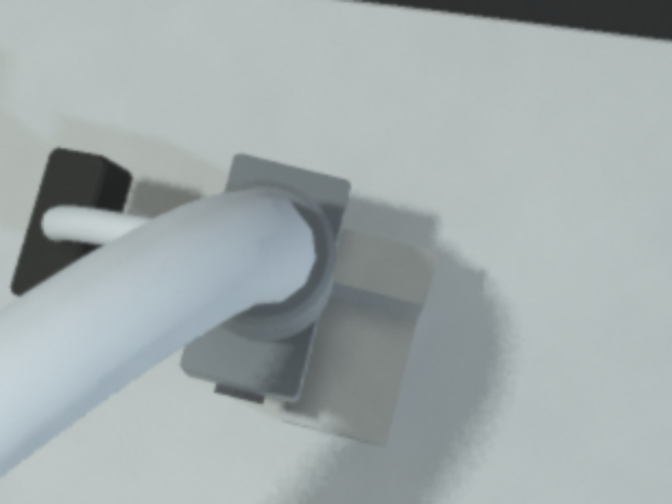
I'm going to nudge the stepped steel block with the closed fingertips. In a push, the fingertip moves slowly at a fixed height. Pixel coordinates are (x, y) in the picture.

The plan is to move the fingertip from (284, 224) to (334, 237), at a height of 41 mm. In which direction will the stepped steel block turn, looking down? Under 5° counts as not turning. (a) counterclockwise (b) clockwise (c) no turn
b
